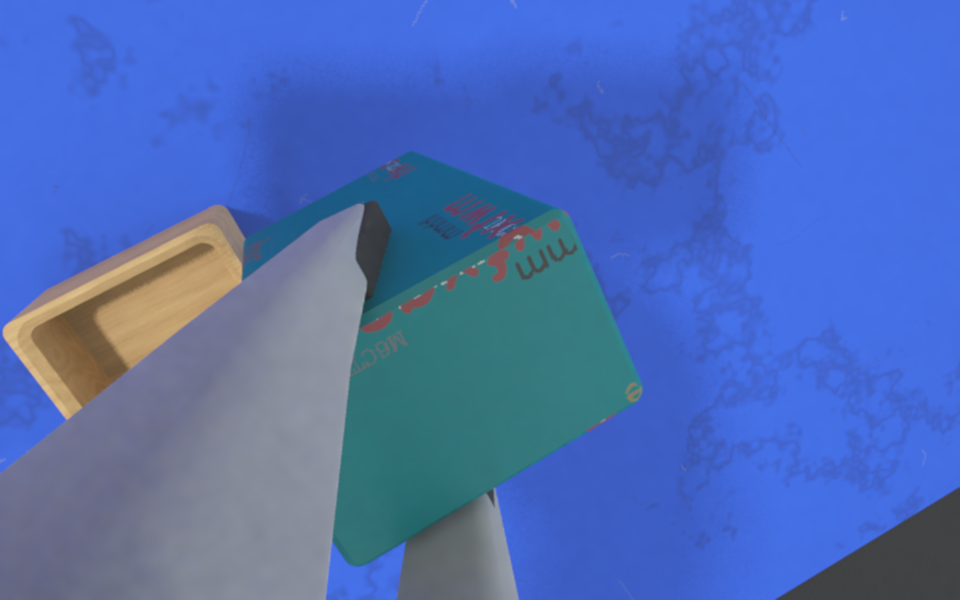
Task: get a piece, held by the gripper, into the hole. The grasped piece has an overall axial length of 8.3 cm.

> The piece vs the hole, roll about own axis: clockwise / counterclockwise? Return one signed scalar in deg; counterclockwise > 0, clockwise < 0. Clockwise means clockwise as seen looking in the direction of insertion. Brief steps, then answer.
Across its tip, its midline runs from [278, 293] to [439, 206]
Matched to the hole, that would run from [277, 292] to [439, 206]
So it's rolled about 1° counterclockwise
So: 1
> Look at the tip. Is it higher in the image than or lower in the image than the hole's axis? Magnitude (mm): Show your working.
Tip at [359, 249], hole at [154, 342]
Gap along the axis ≈ 9.3 mm
Pushed straight in, it lands at [355, 240]
Its miss has a component of 89.1 px up in the image
Scale that way ≈ 4.38 px/mm
Offset = 89.1 / 4.38 = 20.3 mm
So: 20.3 mm higher
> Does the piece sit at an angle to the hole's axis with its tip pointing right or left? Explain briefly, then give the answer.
Tip at [359, 249]
50 mm back along its center line: [403, 314]
If it were straight, that would be at [393, 314]
The difference has a component of 9.6 px right
At about 6.58 px/mm, that's 9.6 / 6.58 = 1.5 mm
Its back end leans asin(1.5 / 50) = 2° that way, so its tip points left
So: Left
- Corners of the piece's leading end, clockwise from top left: [246, 242], [413, 153], [464, 255], [308, 342]
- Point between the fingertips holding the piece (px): [403, 325]
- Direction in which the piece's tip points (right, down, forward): [-0.28, -0.26, 0.92]
